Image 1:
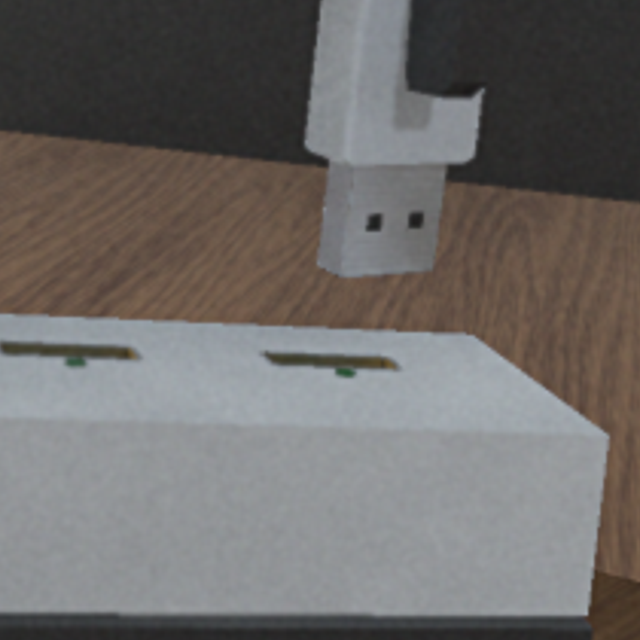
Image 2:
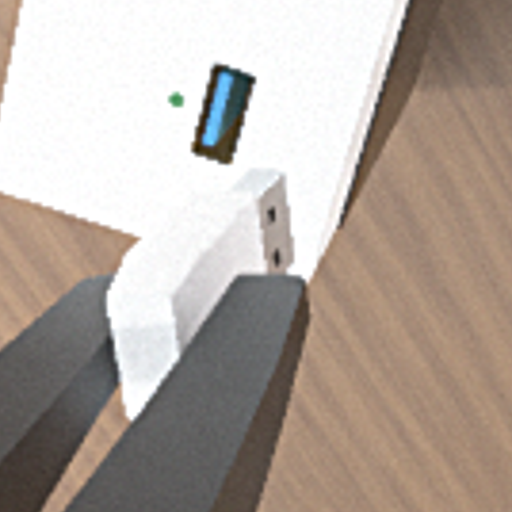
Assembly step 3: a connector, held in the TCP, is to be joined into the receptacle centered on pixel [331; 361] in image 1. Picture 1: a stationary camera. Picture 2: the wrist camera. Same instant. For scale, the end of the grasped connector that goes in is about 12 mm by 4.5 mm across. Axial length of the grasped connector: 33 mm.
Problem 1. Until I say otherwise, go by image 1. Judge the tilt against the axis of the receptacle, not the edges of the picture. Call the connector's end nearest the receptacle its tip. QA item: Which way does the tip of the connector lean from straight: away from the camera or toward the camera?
The tip leans 4° away from the camera.
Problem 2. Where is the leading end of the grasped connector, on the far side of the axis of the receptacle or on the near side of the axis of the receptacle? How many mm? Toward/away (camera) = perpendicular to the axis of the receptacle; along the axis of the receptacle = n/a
11.3 mm to the far side
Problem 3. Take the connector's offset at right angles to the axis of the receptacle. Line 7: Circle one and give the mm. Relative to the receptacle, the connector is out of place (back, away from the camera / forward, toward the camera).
Back, away from the camera, 11.3 mm
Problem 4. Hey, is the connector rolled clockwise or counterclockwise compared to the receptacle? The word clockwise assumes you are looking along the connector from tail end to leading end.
counterclockwise
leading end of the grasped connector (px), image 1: x=375, y=269
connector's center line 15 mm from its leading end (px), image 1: x=393, y=127
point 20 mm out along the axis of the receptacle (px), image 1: x=351, y=160
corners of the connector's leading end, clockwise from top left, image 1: x=315, y=266, x=408, y=260, x=434, y=272, x=340, y=278
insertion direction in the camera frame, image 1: [-0.10, 0.99, 0.13]
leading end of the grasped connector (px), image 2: x=272, y=215
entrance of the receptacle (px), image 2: x=222, y=114
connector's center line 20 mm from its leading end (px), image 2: x=204, y=294
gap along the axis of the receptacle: 7.5 mm
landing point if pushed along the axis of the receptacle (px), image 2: x=290, y=188
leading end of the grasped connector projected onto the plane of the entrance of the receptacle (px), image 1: x=368, y=340
